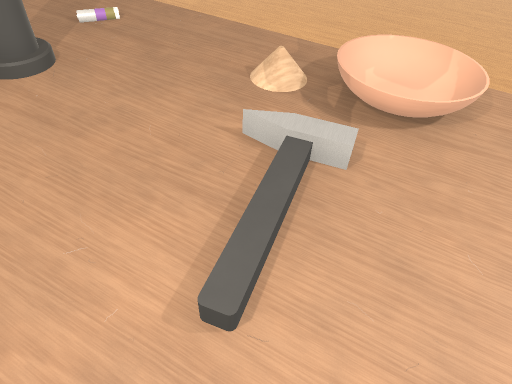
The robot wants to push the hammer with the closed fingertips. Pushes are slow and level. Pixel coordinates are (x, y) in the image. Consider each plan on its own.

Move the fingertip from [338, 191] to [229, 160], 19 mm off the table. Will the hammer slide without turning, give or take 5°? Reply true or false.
false

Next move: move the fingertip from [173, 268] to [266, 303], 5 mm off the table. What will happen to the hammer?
It slides, and turns counterclockwise by about 15° (seen from above).

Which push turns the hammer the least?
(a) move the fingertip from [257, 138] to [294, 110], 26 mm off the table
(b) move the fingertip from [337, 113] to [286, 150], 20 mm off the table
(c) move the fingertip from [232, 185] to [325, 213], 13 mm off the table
(b)

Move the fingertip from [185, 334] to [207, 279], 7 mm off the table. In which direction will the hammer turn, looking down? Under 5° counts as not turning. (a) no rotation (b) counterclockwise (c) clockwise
a

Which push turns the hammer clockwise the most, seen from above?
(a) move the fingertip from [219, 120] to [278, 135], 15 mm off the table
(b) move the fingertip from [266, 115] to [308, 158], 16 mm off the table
(a)
